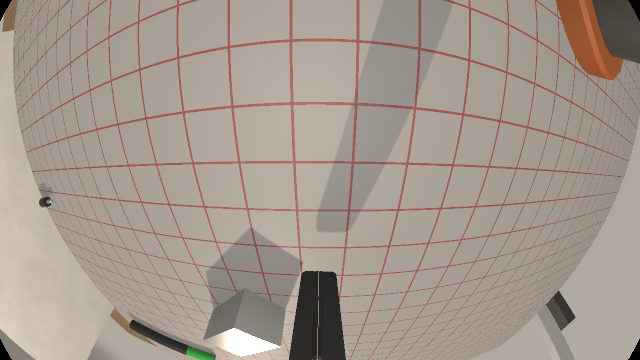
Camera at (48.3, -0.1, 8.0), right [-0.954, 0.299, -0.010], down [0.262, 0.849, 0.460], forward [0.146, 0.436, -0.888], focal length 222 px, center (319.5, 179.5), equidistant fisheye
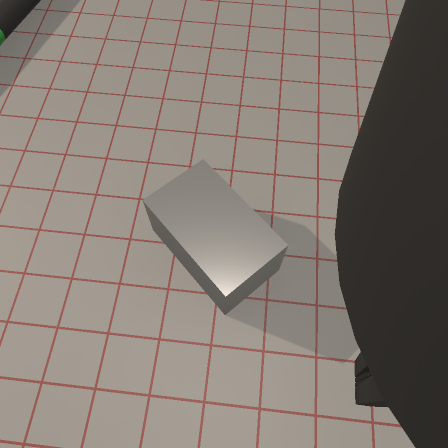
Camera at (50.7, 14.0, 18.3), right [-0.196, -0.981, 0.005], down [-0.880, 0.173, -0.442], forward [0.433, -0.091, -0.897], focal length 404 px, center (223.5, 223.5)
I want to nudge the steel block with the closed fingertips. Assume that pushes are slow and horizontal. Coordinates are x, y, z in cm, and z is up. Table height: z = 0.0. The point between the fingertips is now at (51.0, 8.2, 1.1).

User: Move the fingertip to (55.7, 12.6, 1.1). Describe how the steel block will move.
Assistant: It slides, and turns clockwise by about 10° (seen from above).

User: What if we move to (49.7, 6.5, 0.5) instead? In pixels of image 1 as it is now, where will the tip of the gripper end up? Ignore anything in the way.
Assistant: (335, 236)

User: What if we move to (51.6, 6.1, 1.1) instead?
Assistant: (291, 248)
